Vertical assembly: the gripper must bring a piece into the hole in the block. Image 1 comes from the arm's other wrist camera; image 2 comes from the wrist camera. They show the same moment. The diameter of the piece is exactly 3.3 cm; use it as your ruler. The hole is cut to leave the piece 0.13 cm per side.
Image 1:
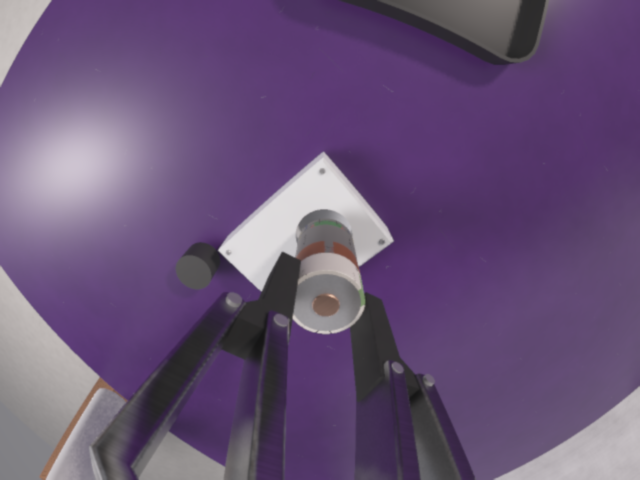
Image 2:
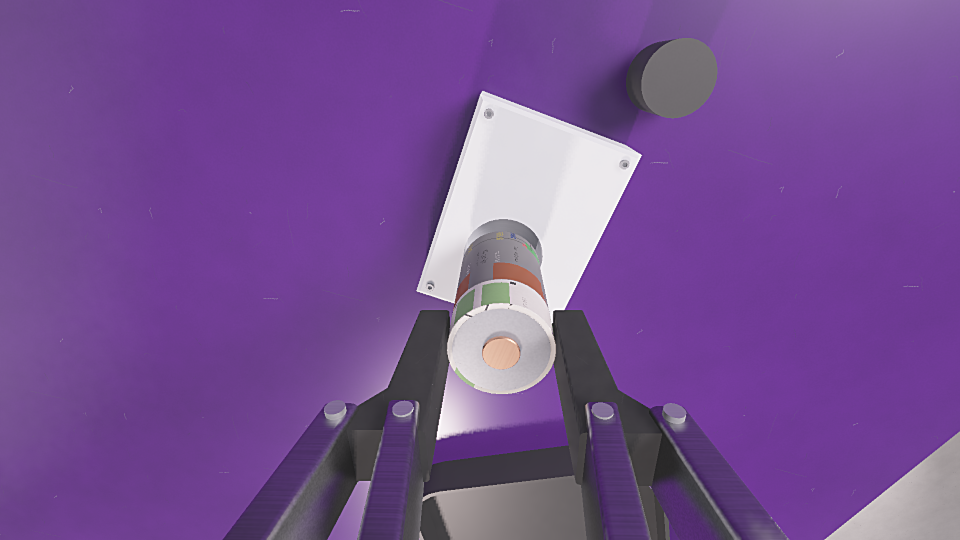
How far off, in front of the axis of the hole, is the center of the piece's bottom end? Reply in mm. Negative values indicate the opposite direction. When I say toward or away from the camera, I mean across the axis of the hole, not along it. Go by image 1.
-0.5
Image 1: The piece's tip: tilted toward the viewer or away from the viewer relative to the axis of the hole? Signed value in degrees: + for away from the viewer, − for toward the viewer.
0
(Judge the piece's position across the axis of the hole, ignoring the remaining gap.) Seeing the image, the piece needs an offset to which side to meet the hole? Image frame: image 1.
The left
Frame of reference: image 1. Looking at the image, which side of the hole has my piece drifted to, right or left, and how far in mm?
Right, 1.1 mm
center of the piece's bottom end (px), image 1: (325, 244)
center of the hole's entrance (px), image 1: (323, 236)
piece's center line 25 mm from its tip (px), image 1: (325, 264)
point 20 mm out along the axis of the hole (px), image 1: (323, 249)
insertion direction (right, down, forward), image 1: [0.04, -0.42, 0.91]
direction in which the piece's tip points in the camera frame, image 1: [0.04, -0.42, 0.91]
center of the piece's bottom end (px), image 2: (500, 267)
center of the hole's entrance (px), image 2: (503, 256)
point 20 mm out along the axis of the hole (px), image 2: (503, 275)
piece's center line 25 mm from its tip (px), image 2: (500, 295)
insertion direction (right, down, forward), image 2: [0.04, -0.42, 0.91]
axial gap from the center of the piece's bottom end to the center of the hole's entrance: 11.4 mm
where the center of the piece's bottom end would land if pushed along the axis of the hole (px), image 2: (500, 256)
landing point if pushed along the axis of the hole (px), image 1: (325, 236)
